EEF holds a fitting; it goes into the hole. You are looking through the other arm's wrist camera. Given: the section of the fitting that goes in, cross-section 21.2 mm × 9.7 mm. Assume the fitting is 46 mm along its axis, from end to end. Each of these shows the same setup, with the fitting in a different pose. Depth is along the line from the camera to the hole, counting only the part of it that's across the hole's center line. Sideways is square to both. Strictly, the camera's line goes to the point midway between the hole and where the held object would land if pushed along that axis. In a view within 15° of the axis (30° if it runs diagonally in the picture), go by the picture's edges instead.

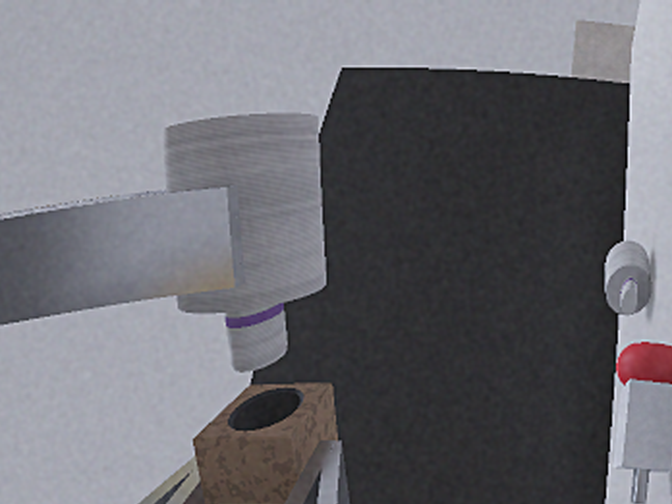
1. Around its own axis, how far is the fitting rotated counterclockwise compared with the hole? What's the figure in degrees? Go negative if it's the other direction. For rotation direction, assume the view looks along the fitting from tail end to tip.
0

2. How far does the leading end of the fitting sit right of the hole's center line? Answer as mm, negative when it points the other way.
0

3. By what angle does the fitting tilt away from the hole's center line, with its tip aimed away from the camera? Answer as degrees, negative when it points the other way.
0

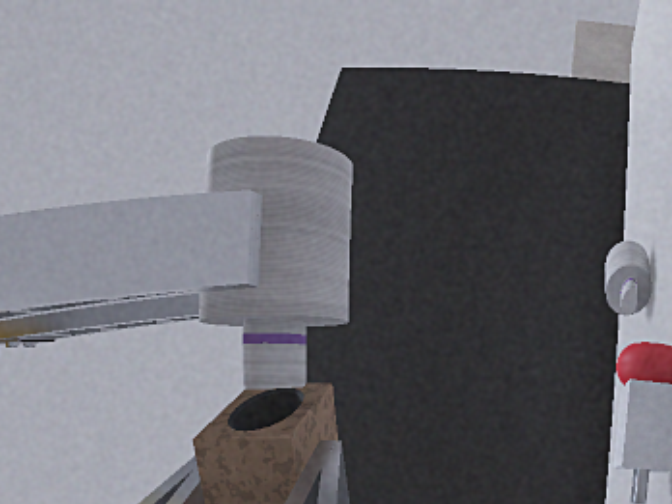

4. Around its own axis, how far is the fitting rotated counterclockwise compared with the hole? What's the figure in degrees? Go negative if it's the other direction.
-7

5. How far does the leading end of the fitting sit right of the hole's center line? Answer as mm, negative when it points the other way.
2

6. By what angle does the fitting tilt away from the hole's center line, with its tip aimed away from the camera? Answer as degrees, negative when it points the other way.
-15

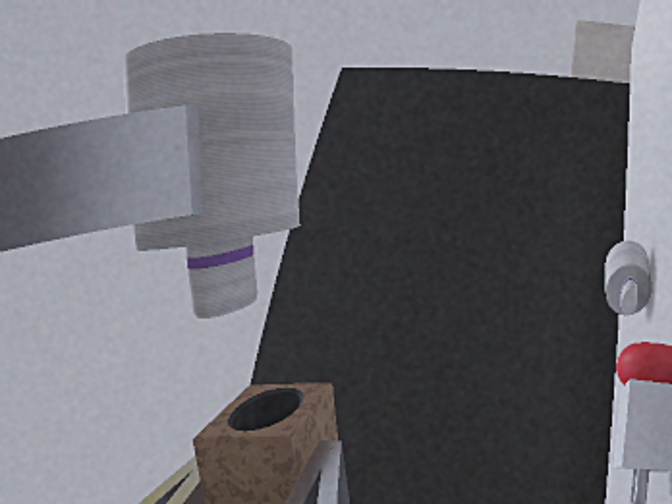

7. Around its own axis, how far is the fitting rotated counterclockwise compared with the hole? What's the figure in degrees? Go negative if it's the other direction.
0

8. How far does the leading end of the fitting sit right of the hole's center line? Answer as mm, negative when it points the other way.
-5

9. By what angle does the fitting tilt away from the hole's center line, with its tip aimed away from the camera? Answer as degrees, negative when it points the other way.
-1

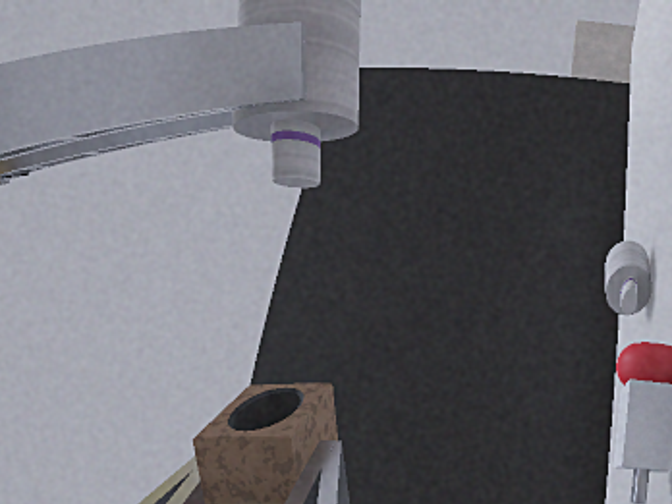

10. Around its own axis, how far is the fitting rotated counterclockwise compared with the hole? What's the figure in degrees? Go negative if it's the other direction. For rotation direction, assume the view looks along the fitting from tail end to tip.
-1

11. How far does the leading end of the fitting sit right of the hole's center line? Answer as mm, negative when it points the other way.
11

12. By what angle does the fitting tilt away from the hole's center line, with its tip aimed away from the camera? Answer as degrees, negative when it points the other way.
-9

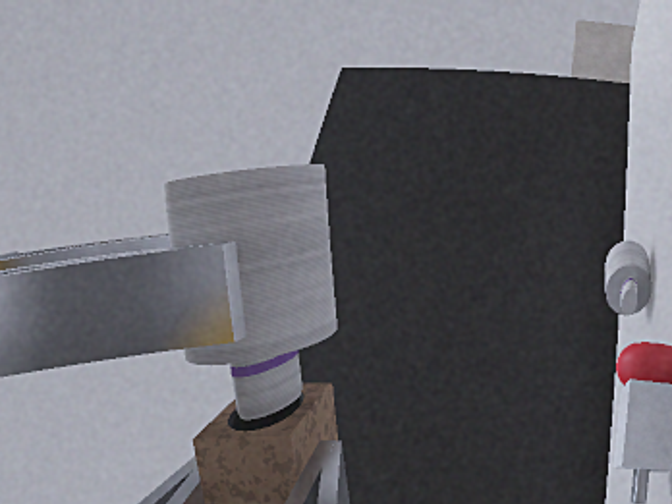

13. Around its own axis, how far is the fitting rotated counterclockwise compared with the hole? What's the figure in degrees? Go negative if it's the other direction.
-11

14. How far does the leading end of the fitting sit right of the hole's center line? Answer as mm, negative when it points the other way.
1

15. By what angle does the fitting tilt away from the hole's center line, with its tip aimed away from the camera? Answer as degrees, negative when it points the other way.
-2

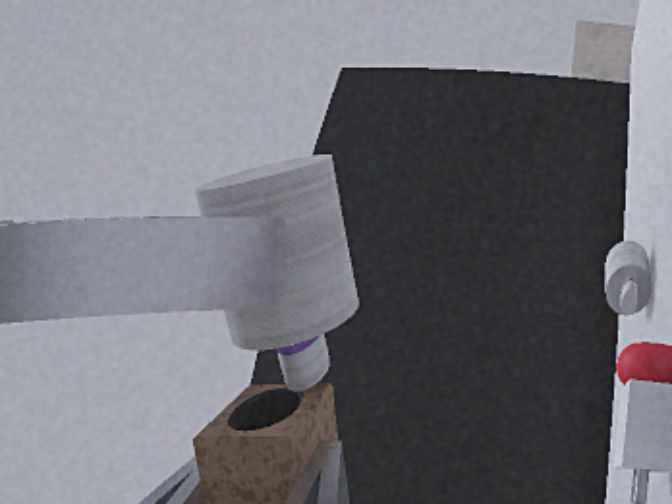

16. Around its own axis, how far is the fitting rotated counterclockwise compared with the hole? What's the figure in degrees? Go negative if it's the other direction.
4

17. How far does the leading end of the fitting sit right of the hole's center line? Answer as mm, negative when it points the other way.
10

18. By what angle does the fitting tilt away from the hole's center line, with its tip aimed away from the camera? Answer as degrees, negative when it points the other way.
4

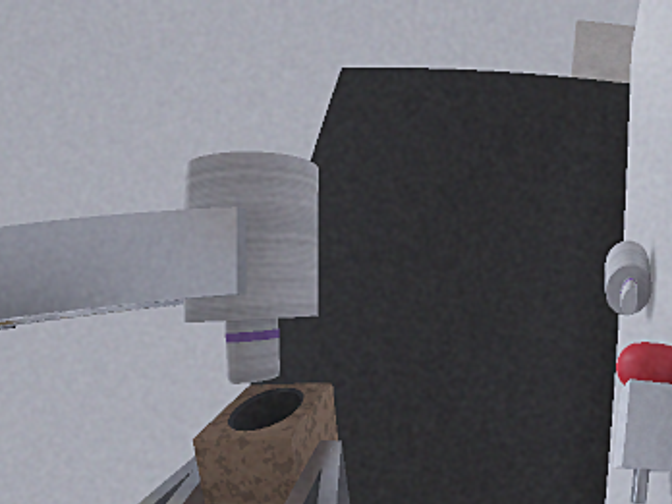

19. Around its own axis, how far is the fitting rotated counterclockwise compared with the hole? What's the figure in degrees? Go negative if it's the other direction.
0

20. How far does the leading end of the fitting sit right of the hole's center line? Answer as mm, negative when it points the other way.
-2

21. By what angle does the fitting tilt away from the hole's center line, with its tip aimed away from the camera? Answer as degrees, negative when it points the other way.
-10

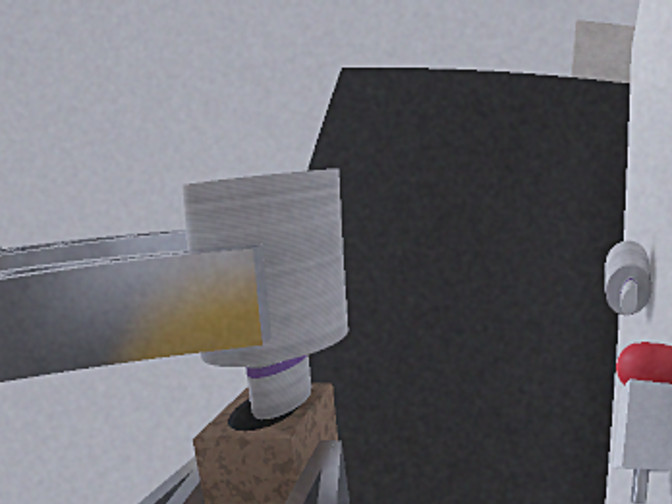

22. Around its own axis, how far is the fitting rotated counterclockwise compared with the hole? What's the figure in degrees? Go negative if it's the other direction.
-8

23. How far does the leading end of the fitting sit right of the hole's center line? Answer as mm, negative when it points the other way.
4

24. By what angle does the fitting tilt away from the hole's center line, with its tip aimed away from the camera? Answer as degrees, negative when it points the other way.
0
